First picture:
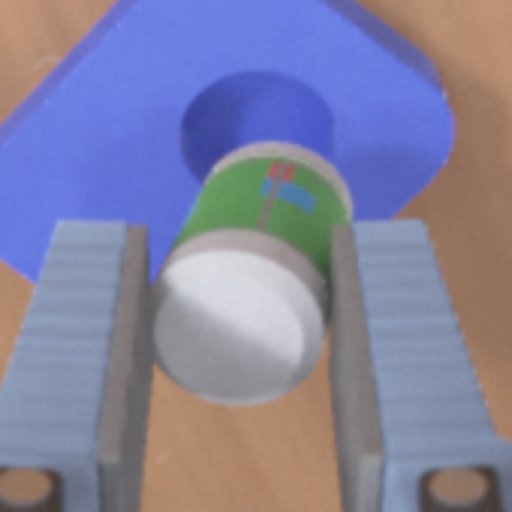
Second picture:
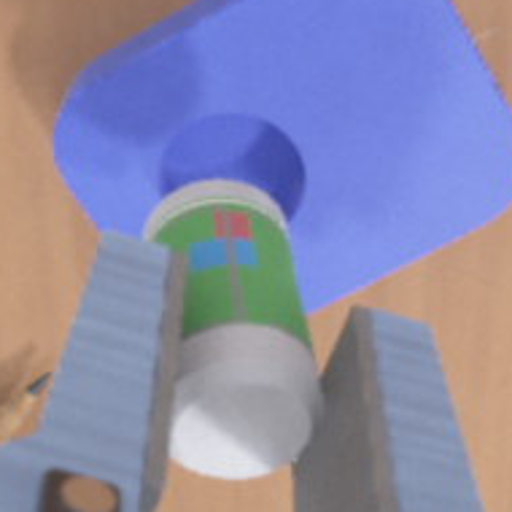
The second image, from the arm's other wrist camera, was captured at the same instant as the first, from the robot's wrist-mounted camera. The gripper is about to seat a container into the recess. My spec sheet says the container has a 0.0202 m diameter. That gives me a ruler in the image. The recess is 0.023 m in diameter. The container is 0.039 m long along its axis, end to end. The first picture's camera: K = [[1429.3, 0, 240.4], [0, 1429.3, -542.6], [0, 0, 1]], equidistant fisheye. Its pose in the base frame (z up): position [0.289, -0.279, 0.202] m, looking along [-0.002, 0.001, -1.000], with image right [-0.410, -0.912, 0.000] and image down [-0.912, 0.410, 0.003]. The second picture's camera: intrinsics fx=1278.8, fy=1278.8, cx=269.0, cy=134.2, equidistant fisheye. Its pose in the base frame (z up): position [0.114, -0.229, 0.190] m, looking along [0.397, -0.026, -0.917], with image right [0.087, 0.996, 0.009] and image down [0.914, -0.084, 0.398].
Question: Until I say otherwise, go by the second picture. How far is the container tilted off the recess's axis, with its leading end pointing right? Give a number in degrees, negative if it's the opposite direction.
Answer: -7

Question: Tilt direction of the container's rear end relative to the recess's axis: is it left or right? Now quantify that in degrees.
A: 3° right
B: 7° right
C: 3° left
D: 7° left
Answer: B

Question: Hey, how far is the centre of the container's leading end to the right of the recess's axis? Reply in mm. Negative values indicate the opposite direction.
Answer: -2.2
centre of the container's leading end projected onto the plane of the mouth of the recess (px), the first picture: [275, 142]
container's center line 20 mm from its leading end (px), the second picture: [227, 324]
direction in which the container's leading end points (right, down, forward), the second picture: [-0.12, -0.54, 0.83]
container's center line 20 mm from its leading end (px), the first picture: [255, 266]
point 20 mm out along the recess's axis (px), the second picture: [228, 242]
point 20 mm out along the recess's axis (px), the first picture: [259, 206]
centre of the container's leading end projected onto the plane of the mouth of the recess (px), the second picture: [217, 173]

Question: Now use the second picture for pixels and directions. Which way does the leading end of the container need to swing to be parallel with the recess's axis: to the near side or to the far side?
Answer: far side

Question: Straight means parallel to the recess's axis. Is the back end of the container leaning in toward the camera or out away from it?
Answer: away
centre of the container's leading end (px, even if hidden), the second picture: [213, 230]
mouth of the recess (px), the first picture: [258, 139]
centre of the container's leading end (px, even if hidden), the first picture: [278, 205]

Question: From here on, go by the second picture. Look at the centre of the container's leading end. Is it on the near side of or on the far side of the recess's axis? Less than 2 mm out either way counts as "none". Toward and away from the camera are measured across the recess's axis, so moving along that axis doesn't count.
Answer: none

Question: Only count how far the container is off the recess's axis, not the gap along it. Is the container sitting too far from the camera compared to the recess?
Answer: No
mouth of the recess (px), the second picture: [231, 181]

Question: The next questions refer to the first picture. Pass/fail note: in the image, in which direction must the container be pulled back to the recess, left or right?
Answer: Left
